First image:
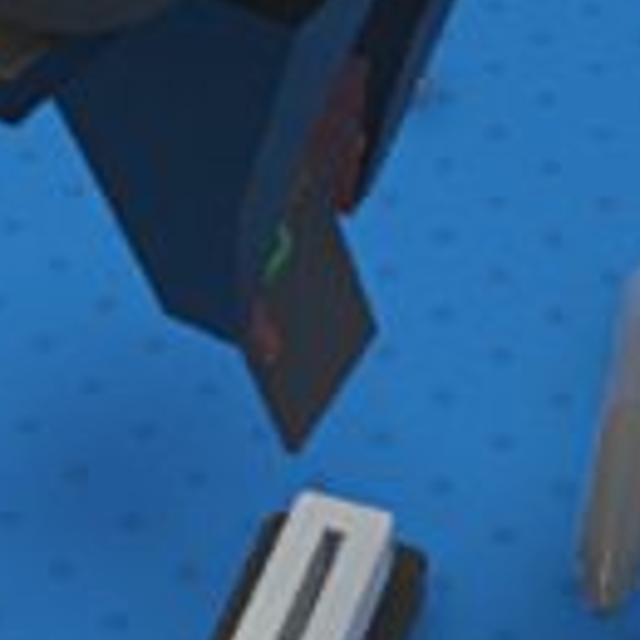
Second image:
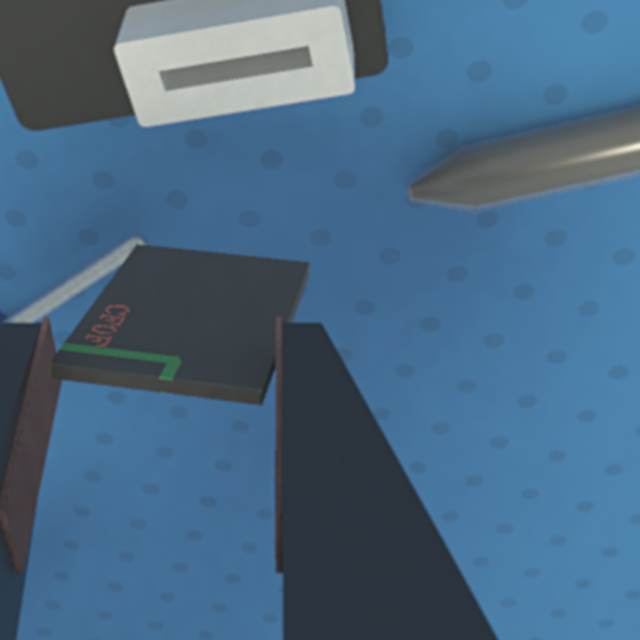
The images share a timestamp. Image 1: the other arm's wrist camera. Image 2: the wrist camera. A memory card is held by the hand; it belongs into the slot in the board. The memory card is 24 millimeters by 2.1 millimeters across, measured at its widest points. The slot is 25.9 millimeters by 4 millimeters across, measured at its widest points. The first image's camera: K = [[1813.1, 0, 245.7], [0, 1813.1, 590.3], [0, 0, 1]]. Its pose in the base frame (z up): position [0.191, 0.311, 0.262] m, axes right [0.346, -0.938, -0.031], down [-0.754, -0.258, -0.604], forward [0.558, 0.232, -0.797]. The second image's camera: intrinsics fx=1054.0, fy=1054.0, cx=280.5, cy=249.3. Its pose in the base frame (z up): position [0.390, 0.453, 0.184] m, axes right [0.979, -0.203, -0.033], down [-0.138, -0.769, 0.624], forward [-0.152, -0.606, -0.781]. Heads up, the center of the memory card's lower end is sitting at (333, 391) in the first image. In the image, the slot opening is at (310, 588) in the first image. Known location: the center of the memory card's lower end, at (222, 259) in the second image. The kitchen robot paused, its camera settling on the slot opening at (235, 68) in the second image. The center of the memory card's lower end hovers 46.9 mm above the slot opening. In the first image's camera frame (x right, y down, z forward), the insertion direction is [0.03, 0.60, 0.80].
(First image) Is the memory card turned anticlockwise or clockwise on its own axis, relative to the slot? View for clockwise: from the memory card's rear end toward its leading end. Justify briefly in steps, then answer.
Across its leading end, its midline runs from (292, 455) to (374, 330)
Matched to the slot, that would run from (307, 457) to (359, 328)
So it's rolled about 12° clockwise
Answer: clockwise
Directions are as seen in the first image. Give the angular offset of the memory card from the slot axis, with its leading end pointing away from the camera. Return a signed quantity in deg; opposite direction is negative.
1
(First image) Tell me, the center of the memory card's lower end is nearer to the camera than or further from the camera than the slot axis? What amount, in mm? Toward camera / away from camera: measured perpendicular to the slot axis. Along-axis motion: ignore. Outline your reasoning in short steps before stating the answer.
The first image: leading end at (333, 391), slot at (310, 588)
The second image: leading end at (222, 259), slot at (235, 68)
Let g be the gap along the axis, d the offset away from the first image's camera, and s the offset to the right in the first image
s ≈ 3.4 mm
In the first image it looks 27.9 mm out along the axis: 0.6 g + 0.8 d - 0.01 s = 27.9
In the second image it looks 25.5 mm out along the axis: 0.49 g - 0.55 d + 0.68 s = 25.5
Solving: g = 47.0 mm, d = -0.3 mm
Answer: nearer, 0.3 mm
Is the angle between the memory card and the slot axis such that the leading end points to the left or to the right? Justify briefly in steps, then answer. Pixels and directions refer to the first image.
Leading end at (333, 391)
20 mm back along its center line: (294, 294)
If it were straight, that would be at (334, 288)
The difference has a component of 40.9 px to the left
At about 7.5 px/mm, that's 40.9 / 7.5 = 5.5 mm
Its rear end leans asin(5.5 / 20) = 16° that way, so its leading end points to the right
Answer: right
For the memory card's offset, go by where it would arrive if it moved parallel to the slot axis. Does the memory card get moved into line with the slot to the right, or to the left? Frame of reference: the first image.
left
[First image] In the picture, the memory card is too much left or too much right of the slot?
Too much right
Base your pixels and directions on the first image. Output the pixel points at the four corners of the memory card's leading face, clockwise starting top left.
(367, 329), (380, 332), (298, 456), (285, 453)
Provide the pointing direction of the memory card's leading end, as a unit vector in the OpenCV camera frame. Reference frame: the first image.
[0.30, 0.57, 0.77]
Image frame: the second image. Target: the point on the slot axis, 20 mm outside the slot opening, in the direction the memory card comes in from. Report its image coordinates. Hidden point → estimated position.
(226, 132)
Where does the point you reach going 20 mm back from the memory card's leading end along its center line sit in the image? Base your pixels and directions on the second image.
(183, 331)
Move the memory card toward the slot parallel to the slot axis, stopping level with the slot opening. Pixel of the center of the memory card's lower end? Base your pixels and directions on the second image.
(243, 85)
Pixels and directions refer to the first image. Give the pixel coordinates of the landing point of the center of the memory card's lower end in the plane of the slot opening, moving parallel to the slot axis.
(331, 590)
